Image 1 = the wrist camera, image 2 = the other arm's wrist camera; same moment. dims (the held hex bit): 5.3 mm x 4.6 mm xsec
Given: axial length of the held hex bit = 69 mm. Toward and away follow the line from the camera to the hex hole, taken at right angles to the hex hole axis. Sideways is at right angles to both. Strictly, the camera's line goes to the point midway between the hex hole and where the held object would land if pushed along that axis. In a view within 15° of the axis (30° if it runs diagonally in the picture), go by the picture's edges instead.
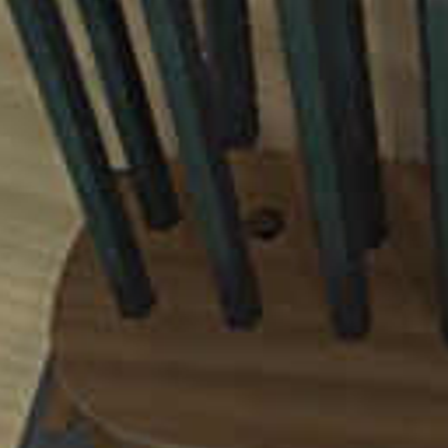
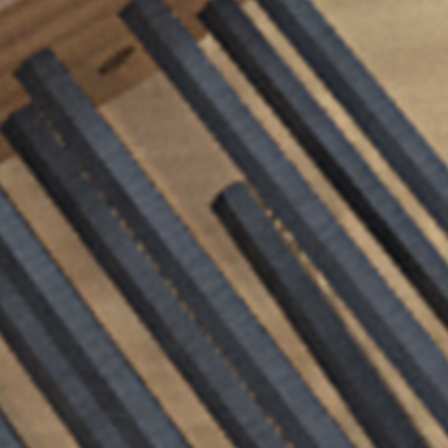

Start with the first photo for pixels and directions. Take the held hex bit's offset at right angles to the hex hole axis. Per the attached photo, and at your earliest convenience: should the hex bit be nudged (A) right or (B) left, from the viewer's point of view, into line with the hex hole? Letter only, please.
A
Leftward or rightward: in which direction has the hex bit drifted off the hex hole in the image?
Leftward
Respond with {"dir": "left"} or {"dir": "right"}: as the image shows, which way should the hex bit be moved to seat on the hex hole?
{"dir": "right"}
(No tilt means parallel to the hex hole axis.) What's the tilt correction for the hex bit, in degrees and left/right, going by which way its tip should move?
3° right
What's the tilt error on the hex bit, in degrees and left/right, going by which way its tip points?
3° left
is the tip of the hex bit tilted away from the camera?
yes
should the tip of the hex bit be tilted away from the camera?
no
